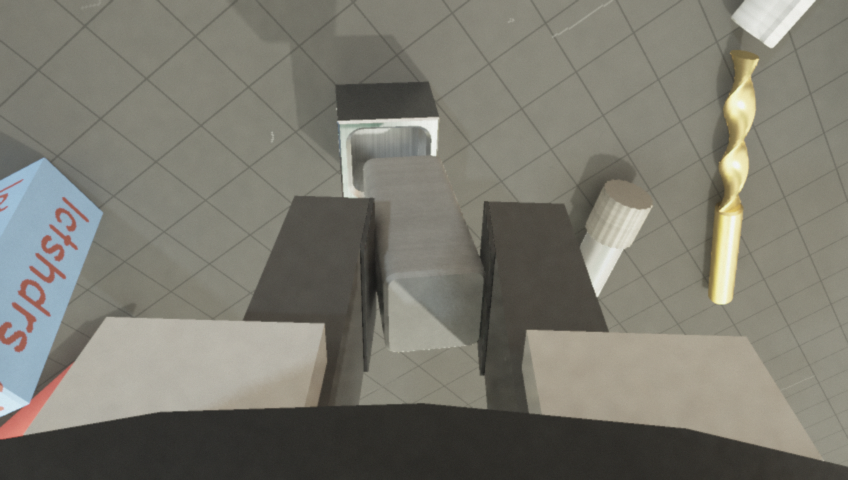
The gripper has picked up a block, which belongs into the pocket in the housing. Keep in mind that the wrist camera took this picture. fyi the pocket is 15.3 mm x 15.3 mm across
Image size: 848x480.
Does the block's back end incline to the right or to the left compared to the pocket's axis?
right
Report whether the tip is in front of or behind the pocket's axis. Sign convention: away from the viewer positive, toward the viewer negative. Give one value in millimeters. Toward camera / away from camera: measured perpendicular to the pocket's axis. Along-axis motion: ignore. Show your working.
Tip at (402, 190), pocket at (389, 163)
Gap along the axis ≈ 15.2 mm
Pushed straight in, it lands at (394, 146)
Its miss has a component of 16.1 px toward the viewer
Scale that way ≈ 4.18 px/mm
Offset = 16.1 / 4.18 = 3.9 mm
So: -3.9
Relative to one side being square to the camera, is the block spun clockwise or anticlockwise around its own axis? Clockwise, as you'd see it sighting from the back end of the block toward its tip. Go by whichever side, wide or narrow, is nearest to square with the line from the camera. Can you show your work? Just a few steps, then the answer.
Across its tip, its midline runs from (367, 192) to (437, 188)
Square to the camera, that would run from (368, 199) to (437, 181)
So it's rolled about 13° clockwise
So: clockwise
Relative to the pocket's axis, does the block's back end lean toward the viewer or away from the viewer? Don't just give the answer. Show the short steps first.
Tip at (402, 190)
30 mm back along its center line: (429, 289)
If it were straight, that would be at (424, 308)
The difference has a component of 16.7 px toward the viewer
At about 4.75 px/mm, that's 16.7 / 4.75 = 3.5 mm
Its back end leans asin(3.5 / 30) = 7° that way, so its tip points away from the viewer
So: toward
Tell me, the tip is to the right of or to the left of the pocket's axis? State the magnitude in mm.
right, 1.6 mm
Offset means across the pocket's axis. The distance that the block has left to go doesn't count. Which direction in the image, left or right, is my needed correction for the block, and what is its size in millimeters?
Left, 1.6 mm
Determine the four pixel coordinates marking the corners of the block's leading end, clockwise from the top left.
(366, 160), (438, 156), (436, 218), (368, 223)
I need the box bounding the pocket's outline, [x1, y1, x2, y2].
[350, 129, 427, 195]
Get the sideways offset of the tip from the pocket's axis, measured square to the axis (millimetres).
4.2 mm
